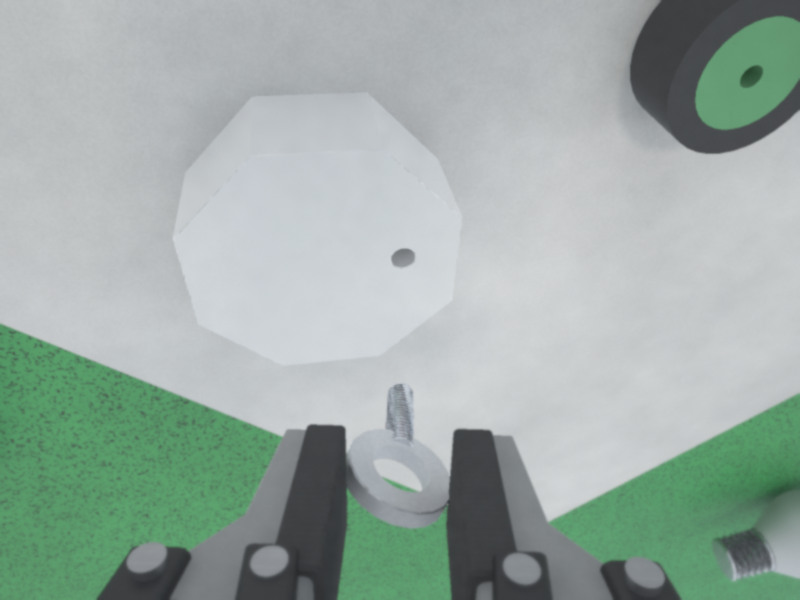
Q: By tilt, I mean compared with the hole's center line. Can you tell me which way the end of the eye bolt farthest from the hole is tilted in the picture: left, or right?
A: Left
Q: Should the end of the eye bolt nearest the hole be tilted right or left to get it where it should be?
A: left
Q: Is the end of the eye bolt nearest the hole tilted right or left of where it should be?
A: right
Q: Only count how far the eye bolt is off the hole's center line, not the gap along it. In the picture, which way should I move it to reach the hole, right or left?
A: right
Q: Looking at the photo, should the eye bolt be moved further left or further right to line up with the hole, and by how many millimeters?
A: Further right, 8.1 mm
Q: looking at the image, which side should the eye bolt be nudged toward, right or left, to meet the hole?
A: right
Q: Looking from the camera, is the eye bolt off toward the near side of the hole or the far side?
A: Far side
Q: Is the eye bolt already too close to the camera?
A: No
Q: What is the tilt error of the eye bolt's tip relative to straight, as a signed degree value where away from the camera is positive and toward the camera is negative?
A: +21.0°
